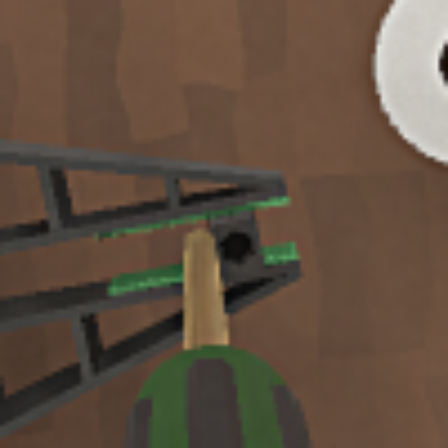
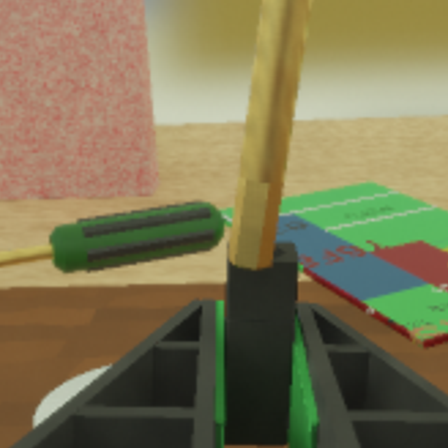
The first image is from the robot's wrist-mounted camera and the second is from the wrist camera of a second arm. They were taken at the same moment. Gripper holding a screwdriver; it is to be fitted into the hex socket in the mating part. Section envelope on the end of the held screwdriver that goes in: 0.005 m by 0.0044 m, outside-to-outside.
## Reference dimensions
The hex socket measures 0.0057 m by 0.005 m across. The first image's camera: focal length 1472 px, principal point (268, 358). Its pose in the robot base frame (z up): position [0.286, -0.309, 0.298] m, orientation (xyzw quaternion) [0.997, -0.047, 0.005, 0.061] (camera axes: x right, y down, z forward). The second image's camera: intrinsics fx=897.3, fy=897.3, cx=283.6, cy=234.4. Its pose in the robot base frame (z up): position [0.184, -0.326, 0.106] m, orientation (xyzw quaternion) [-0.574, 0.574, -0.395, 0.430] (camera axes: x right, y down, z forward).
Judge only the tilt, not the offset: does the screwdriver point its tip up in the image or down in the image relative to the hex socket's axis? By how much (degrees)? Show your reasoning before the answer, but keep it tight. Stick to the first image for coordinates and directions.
Tip at (199, 243)
50 mm back along its center line: (207, 336)
If it were straight, that would be at (199, 299)
The difference has a component of 37.1 px down in the image
At about 8.14 px/mm, that's 37.1 / 8.14 = 4.6 mm
Its back end leans asin(4.6 / 50) = 5° that way, so its tip points up in the image
=> 5° up

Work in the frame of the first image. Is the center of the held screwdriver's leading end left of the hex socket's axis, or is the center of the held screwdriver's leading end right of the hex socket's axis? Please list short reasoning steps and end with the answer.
Tip at (199, 243), hex socket at (237, 247)
Gap along the axis ≈ 0.3 mm
Pushed straight in, it lands at (199, 243)
Its miss has a component of 38.0 px left
Scale that way ≈ 6.5 px/mm
Offset = 38.0 / 6.5 = 5.8 mm
=> Left

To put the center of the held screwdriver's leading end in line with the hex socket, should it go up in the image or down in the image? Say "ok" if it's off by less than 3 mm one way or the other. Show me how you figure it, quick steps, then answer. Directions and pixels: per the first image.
Tip at (199, 243), hex socket at (237, 247)
Gap along the axis ≈ 0.3 mm
Pushed straight in, it lands at (199, 243)
Its miss has a component of 4.6 px up in the image
Scale that way ≈ 6.46 px/mm
Offset = 4.6 / 6.46 = 0.7 mm
=> ok

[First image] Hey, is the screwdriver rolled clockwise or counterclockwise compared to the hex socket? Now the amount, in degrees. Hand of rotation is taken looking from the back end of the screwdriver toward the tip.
Hard to tell from this view: somewhere between 36° clockwise and 4° clockwise. A closer look or another angle would help.

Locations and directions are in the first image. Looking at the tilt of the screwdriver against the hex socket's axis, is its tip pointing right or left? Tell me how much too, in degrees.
1° left

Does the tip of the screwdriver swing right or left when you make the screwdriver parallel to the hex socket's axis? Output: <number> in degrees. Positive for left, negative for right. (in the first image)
-1

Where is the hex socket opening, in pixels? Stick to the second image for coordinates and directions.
(262, 251)

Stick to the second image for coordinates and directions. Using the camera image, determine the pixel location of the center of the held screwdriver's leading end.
(248, 263)

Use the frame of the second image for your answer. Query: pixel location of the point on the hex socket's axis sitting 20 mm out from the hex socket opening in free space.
(271, 80)

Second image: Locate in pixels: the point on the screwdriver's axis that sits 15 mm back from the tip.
(268, 131)

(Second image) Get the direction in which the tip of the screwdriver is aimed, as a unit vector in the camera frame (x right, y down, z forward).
[-0.15, 0.95, 0.29]

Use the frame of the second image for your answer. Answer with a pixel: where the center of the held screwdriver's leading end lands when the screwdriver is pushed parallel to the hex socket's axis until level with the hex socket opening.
(248, 266)

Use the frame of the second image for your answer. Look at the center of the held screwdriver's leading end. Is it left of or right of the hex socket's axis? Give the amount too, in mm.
1.5 mm left

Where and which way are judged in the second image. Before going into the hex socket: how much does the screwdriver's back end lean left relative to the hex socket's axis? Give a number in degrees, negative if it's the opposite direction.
-5

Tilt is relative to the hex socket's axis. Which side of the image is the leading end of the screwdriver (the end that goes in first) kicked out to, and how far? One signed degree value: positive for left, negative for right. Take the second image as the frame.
5°
